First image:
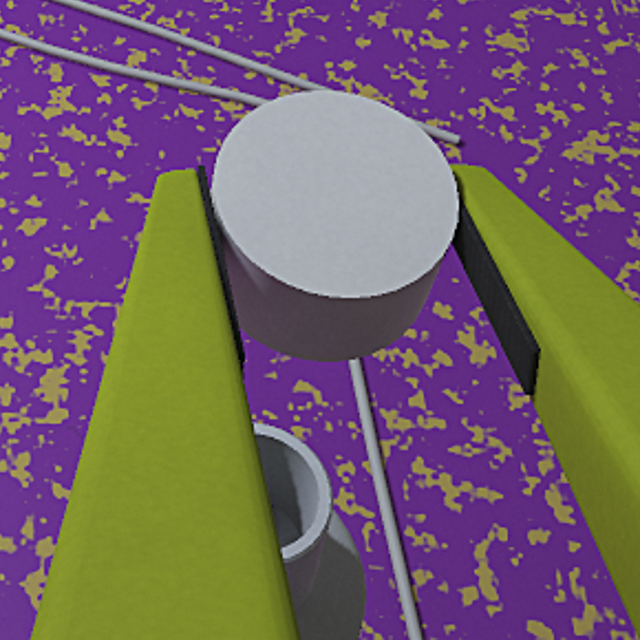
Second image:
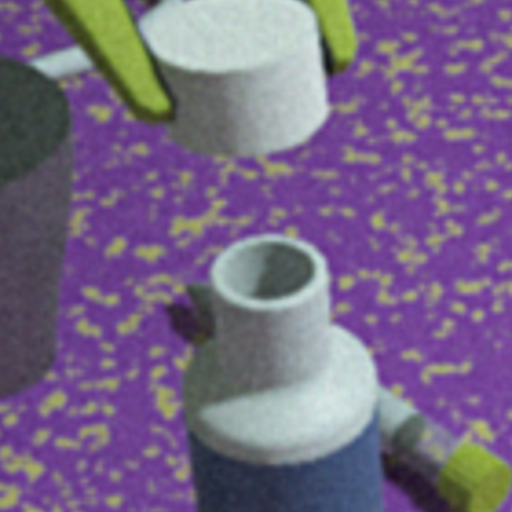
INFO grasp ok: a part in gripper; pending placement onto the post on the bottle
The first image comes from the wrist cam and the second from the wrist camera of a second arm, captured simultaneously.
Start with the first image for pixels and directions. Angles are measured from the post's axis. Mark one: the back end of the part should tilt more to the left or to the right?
left
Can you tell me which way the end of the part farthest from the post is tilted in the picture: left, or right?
Right
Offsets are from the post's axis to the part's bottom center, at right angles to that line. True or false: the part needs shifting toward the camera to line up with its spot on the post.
True
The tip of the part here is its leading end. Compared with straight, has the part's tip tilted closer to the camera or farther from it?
Farther from the camera.
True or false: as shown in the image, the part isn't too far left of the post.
True
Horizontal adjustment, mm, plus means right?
-2 mm
